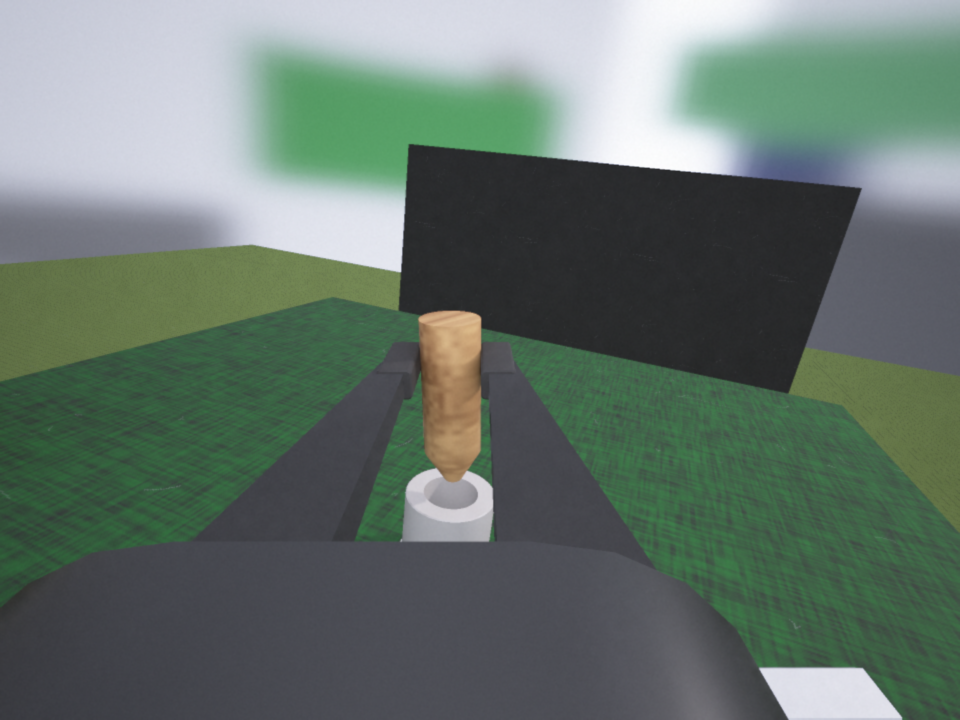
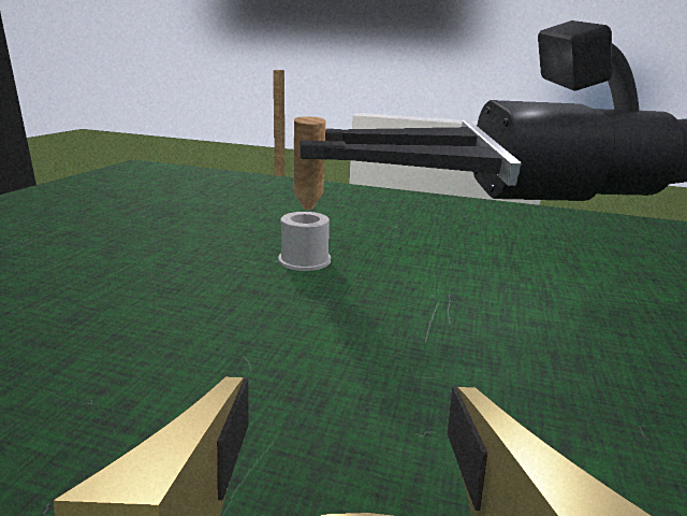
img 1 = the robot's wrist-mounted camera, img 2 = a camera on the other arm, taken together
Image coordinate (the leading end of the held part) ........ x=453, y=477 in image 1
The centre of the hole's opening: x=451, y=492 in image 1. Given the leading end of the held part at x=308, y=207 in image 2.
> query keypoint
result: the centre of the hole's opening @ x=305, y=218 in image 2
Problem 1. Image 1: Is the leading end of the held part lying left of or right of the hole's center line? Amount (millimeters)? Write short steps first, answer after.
Lower end at x=453, y=477, hole at x=451, y=492
Gap along the axis ≈ 7.8 mm
Pushed straight in, it lands at x=451, y=495
Its miss has a component of 0.5 px right
Scale that way ≈ 2.69 px/mm
Offset = 0.5 / 2.69 = 0.2 mm
=> Right, 0.2 mm
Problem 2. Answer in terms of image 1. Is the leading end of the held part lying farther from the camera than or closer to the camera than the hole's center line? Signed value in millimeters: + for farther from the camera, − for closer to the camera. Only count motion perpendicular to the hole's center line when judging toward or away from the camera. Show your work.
Image 1: lower end at x=453, y=477, hole at x=451, y=492
Image 2: lower end at x=308, y=207, hole at x=305, y=218
Let g be the gap along the axis, d the offset away from image 1's camera, and s the offset to the right in image 1
s ≈ 0.2 mm
In image 1 it looks 5.2 mm out along the axis: 0.82 g + 0.57 d = 5.2
In image 2 it looks 2.0 mm across the axis (right is positive): -1.0 d + 0.01 s = 2.0
Solving: g = 7.7 mm, d = -2.0 mm
=> -2.0
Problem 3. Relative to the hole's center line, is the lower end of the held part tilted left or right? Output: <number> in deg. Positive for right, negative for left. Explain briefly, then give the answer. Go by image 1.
Lower end at x=453, y=477
50 mm back along its center line: x=450, y=346
If it were straight, that would be at x=467, y=347
The difference has a component of 17.4 px left
At about 3.03 px/mm, that's 17.4 / 3.03 = 5.7 mm
Its tail end leans asin(5.7 / 50) = 7° that way, so its lower end points right
=> +7
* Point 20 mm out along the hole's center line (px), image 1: x=456, y=445
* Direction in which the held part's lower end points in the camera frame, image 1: [0.00, 0.94, 0.34]
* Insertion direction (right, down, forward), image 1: [-0.11, 0.94, 0.33]
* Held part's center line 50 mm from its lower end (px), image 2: x=309, y=135
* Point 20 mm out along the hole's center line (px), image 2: x=305, y=190
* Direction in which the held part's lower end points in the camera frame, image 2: [-0.05, 0.87, 0.49]
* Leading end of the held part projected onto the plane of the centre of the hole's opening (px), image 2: x=308, y=218
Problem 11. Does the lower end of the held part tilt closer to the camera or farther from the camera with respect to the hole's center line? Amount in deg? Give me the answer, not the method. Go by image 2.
Farther, 7°
